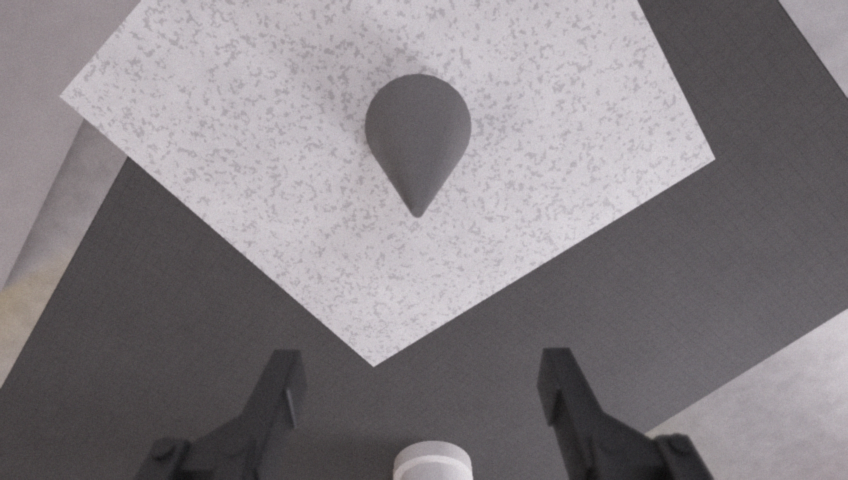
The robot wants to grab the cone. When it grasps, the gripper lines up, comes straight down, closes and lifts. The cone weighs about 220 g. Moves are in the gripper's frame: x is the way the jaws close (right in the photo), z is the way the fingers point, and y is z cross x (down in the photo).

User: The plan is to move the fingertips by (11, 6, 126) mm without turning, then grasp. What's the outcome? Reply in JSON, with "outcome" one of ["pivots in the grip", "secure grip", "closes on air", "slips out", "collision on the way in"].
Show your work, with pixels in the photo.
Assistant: Open fingertips: (378, 200) and (504, 199)
Their height above the table: 115 mm
Way in: clear.
The fingers overlap it by 22 mm from their tips.
Width at the pads: 19 mm
Once gripped, the pads press on it about 15° from head-on.
Weight: about 220 g
Center of mass: (418, 145), 2 mm horizontally from the middle of where it's gripped
The pads can hold that.
Answer: {"outcome": "secure grip"}

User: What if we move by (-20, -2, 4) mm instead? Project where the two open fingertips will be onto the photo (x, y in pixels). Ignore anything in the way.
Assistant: (236, 353) and (466, 351)

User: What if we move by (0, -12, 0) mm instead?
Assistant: (297, 337) and (542, 335)
